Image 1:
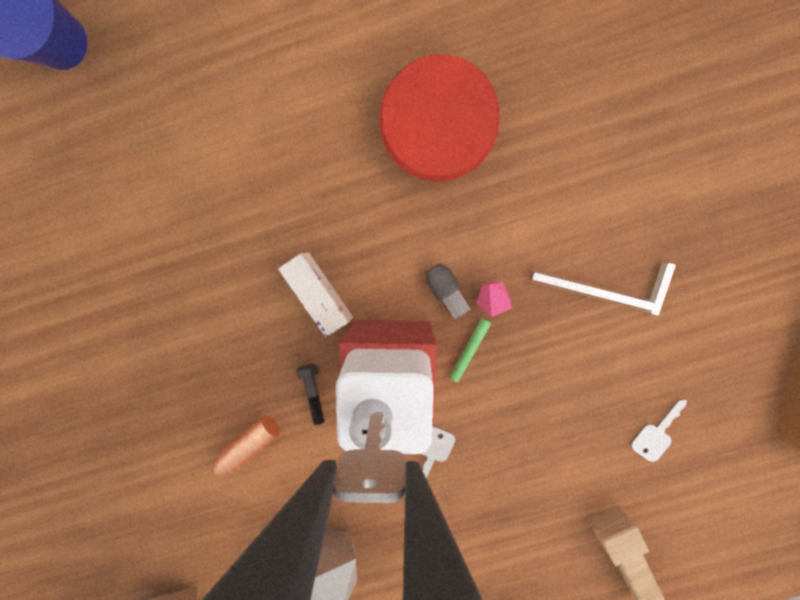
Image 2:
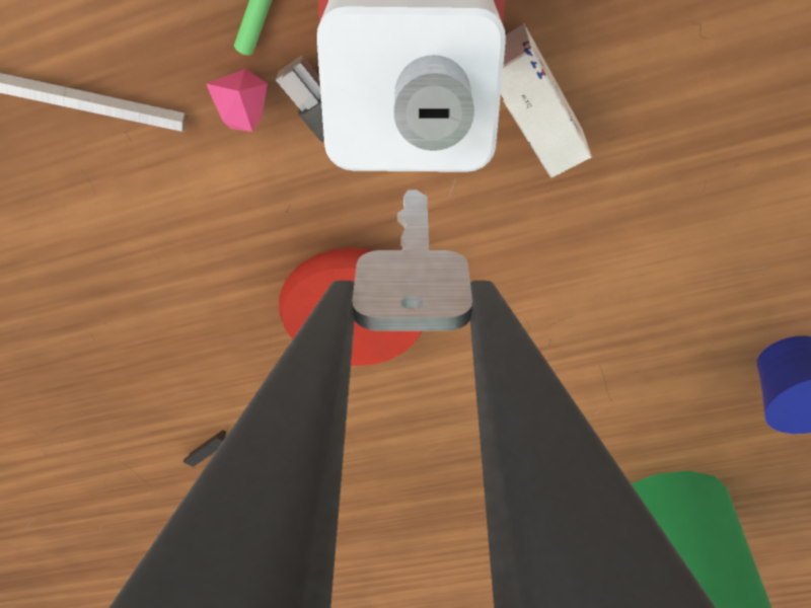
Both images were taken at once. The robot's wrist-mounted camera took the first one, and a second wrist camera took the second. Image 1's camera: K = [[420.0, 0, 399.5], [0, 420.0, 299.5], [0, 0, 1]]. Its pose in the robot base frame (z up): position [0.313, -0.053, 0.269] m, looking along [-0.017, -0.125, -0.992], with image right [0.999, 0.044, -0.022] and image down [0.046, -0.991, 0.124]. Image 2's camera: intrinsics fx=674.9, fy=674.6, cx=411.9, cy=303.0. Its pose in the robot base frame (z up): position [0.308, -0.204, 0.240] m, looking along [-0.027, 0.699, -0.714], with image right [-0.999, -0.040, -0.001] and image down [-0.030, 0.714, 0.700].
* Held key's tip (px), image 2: (412,193)
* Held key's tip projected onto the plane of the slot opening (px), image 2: (412,172)
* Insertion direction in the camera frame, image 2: [0.00, -0.61, 0.80]
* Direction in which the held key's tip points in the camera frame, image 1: [0.02, -0.24, 0.97]
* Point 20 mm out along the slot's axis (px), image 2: (436,152)
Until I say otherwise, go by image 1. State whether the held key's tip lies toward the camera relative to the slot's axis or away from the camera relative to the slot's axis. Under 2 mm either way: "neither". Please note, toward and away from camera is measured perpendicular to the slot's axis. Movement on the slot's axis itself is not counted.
Toward
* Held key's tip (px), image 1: (379,413)
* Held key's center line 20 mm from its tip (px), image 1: (375,444)
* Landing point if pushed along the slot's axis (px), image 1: (381,400)
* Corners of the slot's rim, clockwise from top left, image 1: (361,429), (378,429), (378,434), (361,434)
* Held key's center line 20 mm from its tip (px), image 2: (412,242)
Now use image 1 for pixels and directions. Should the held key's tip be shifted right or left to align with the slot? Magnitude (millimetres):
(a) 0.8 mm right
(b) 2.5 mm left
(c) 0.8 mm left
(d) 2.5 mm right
b
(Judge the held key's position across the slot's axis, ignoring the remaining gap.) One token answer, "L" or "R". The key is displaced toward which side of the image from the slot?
R
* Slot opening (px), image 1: (370,432)
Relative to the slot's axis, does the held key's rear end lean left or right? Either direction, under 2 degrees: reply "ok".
ok
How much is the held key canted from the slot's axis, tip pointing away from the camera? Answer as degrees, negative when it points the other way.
0
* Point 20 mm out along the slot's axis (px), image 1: (365,462)
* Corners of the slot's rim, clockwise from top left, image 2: (418,108), (449,108), (449,118), (418,118)
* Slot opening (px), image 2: (434,113)
